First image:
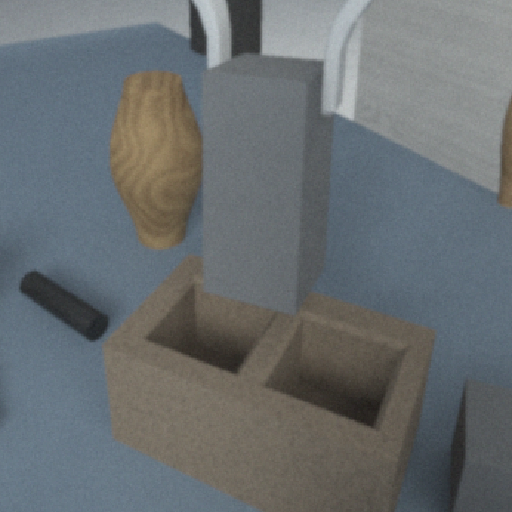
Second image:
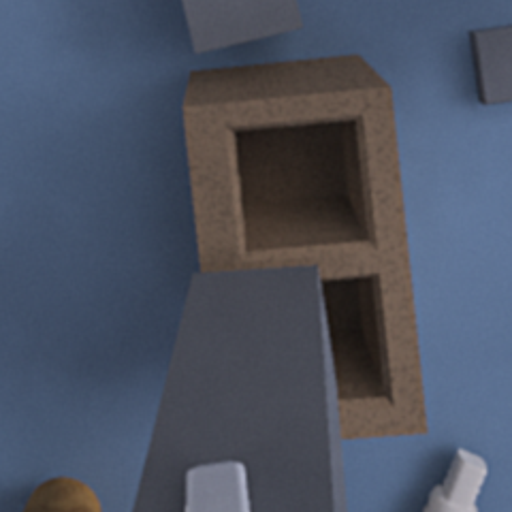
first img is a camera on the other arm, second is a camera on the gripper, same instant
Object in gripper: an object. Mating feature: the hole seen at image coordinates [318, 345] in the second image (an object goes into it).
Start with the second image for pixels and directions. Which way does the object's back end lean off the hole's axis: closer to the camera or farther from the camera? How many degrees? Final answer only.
2° farther
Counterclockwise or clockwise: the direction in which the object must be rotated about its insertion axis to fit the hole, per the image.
clockwise
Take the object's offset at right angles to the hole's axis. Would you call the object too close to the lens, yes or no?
Yes
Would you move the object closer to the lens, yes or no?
No
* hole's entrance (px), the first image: x=212, y=319
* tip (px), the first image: x=265, y=279
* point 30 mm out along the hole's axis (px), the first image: x=211, y=237
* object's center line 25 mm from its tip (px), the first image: x=268, y=204
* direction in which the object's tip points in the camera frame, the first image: [0.00, 0.95, 0.32]
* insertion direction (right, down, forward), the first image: [0.01, 0.90, 0.43]
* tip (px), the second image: x=264, y=328
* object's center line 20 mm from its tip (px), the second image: x=259, y=395
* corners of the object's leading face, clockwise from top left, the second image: x=193, y=272, x=317, y=264, x=336, y=385, x=212, y=390
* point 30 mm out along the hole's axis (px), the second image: x=339, y=442
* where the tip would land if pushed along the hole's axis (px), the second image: x=261, y=302
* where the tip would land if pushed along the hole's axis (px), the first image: x=265, y=307
